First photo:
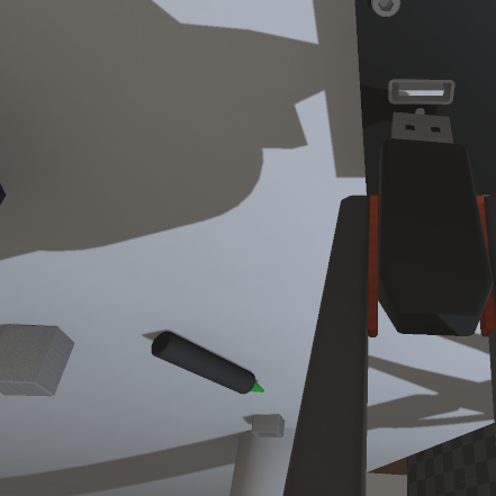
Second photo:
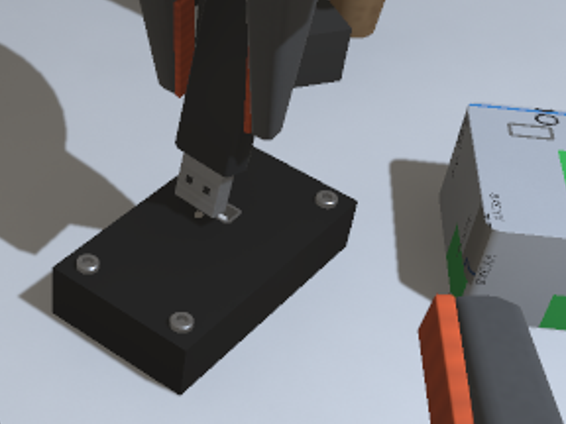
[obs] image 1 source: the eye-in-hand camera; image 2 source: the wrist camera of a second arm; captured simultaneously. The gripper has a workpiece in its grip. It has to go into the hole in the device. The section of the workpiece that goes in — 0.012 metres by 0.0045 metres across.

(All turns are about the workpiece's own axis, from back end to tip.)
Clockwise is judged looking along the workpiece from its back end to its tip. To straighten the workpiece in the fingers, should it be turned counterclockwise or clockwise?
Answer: counterclockwise
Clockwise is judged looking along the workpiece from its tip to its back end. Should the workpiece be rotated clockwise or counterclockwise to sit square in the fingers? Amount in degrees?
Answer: 5° clockwise
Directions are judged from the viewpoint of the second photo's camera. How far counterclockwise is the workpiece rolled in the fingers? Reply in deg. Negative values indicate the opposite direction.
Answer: -5
